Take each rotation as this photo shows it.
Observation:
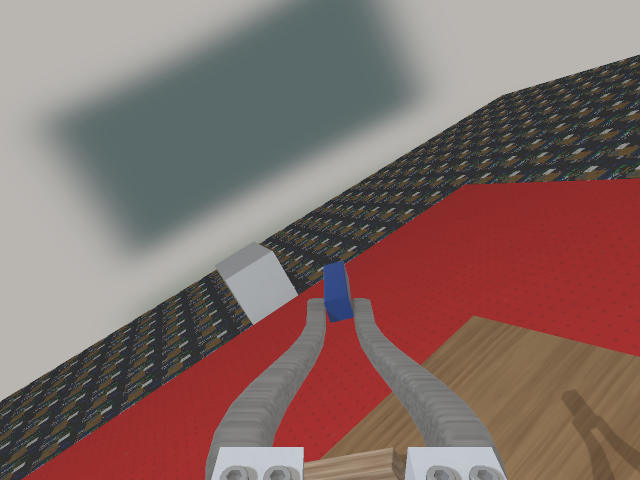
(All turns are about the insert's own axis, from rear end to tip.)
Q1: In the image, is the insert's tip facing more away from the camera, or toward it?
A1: away
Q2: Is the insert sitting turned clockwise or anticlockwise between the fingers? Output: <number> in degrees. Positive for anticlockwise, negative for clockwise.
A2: 15.7
